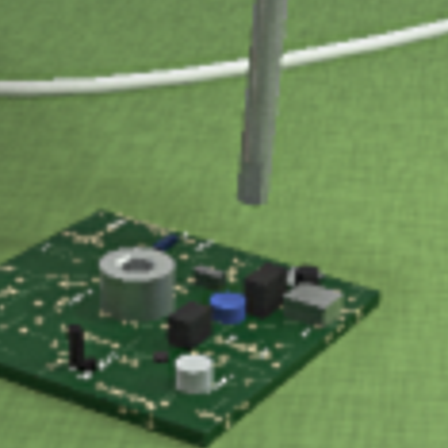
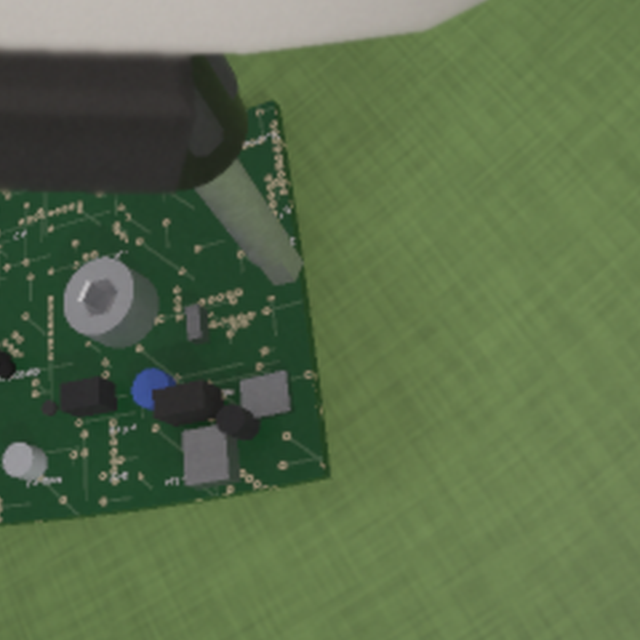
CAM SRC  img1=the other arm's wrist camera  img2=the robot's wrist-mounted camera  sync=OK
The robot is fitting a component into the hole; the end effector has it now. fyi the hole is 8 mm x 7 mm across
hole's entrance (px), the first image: x=137, y=263
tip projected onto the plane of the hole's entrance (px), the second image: x=288, y=270
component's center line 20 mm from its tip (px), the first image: x=259, y=116
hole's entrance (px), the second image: x=97, y=295

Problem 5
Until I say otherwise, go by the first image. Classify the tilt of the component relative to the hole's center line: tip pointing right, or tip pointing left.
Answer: left

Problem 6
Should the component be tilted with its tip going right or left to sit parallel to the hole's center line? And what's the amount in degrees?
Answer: 4° right
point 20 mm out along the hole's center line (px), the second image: x=39, y=262
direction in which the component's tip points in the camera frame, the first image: [-0.13, 0.89, 0.43]
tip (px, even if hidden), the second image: x=283, y=267
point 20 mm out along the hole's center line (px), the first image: x=135, y=176
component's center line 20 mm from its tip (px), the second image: x=252, y=224
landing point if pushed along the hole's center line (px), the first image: x=251, y=210
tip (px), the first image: x=251, y=202

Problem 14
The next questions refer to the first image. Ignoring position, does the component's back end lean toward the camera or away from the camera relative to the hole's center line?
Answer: away

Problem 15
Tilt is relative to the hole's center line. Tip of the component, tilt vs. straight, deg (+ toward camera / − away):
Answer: 7°

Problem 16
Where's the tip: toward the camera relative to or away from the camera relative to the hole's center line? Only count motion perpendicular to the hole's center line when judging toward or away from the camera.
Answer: away

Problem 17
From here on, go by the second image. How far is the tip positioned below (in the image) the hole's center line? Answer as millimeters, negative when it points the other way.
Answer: -23

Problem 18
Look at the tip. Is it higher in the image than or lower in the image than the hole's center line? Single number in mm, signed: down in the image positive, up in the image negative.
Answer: -23

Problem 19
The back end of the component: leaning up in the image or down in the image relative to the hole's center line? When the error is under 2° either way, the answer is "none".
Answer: up

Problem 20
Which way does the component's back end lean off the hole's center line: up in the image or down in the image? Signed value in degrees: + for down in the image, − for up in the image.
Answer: -6

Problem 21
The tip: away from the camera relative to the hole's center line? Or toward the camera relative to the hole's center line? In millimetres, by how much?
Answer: 32 mm toward

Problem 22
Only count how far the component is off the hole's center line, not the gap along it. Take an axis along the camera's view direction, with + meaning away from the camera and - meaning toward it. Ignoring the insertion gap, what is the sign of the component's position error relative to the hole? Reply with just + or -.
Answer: -
